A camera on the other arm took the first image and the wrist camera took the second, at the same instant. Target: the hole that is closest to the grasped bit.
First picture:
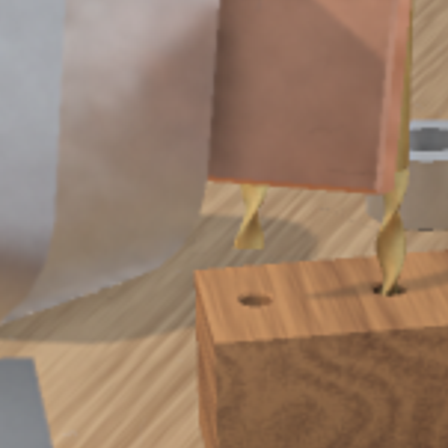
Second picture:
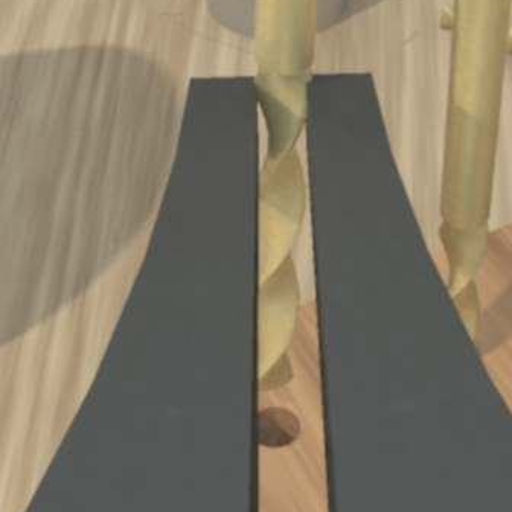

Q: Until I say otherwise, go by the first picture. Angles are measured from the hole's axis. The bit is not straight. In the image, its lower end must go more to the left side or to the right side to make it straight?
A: right

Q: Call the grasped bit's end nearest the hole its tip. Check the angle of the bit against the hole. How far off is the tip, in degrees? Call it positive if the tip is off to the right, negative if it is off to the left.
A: -5°

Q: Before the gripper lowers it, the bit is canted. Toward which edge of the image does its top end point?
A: Right

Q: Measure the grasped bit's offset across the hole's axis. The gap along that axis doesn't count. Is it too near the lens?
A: Yes

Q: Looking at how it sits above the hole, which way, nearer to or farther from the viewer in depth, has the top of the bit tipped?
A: Away from the viewer

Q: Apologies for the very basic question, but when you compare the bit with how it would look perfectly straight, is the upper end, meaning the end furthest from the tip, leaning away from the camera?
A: Yes

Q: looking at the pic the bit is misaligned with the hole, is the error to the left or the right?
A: to the left

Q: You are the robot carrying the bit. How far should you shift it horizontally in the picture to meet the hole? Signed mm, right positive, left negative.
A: +1.1 mm
